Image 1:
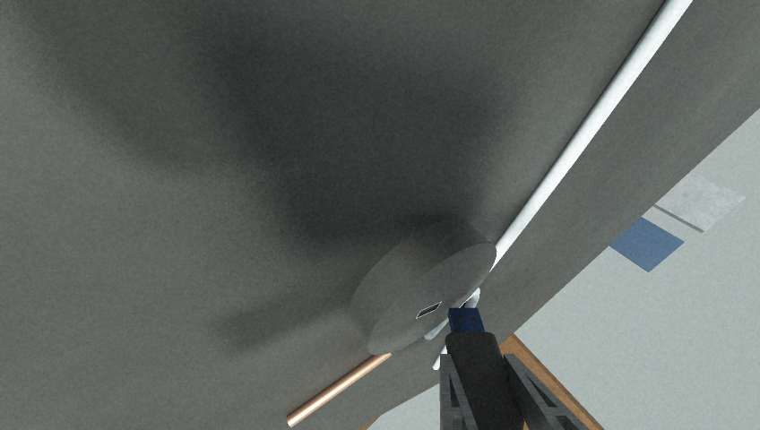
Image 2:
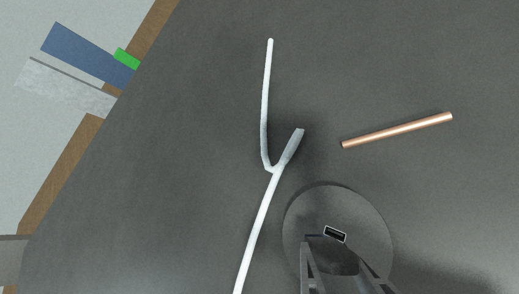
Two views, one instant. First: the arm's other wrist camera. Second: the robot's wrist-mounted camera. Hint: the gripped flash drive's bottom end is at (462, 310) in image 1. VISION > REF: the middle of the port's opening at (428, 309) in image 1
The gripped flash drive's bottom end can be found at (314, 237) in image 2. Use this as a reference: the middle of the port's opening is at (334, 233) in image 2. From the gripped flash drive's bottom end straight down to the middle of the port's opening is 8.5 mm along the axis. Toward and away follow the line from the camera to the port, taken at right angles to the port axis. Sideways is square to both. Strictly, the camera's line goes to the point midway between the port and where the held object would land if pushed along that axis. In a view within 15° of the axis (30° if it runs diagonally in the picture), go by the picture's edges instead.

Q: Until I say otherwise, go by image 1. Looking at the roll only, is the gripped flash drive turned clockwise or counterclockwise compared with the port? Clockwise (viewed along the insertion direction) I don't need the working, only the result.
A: Counterclockwise
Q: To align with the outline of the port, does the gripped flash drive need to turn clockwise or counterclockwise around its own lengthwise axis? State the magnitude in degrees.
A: Clockwise, 19°
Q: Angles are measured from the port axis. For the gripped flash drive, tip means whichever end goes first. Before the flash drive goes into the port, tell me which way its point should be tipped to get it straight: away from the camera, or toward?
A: Toward
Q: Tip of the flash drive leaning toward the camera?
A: No
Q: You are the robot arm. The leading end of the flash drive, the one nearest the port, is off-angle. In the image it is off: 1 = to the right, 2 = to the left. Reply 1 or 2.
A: 1
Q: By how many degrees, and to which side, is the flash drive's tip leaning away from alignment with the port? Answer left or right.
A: 24 degrees, right
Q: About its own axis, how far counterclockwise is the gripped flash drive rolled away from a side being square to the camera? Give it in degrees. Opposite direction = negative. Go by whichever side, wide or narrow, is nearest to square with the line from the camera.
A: -18
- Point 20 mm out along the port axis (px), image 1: (461, 351)
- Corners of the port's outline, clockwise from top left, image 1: (420, 311), (440, 302), (436, 309), (416, 318)
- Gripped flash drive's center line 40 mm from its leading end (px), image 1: (491, 422)
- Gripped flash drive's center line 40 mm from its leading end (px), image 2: (338, 262)
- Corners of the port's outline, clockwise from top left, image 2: (326, 226), (345, 234), (343, 242), (324, 233)
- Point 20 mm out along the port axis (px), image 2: (325, 234)
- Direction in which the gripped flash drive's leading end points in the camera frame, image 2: [0.02, 0.18, 0.98]
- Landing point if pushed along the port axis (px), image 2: (318, 237)
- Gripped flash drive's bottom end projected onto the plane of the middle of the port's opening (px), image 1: (448, 295)
